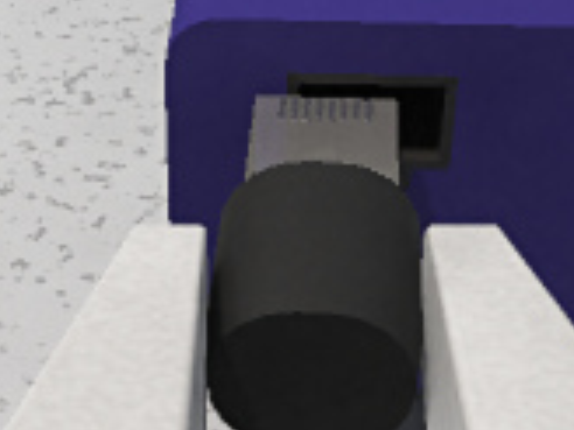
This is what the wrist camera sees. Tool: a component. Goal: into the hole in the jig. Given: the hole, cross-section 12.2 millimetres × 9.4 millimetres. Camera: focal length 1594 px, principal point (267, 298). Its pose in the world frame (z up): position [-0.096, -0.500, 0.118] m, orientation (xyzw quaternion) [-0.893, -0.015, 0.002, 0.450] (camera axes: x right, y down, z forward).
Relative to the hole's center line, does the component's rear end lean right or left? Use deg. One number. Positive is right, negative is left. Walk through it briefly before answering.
Tip at (325, 131)
30 mm back along its center line: (312, 354)
If it were straight, that would be at (325, 355)
The difference has a component of 13.1 px left
At about 14.67 px/mm, that's 13.1 / 14.67 = 0.9 mm
Its rear end leans asin(0.9 / 30) = 2° that way, so its tip points right
Final answer: -2
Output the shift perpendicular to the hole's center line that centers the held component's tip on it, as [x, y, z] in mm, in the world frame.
[3.7, 0.0, 0.1]
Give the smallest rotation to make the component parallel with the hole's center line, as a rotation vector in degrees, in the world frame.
[0, 0, 2]
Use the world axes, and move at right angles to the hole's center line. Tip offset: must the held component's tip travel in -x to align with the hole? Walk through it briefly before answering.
Move right ≈ 3.7 mm, along [1.00, 0.00, 0.06]
Move away from the camera ≈ 0.1 mm, along [0.06, 0.00, -1.00]
x: 3.7 × 1.0 + 0.1 × 0.06 = 3.7 mm
Final answer: No
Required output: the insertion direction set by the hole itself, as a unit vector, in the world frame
[0.00, 1.00, 0.00]
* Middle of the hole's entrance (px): (370, 122)
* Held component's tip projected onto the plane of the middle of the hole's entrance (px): (325, 121)
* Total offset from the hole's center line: 3.7 mm
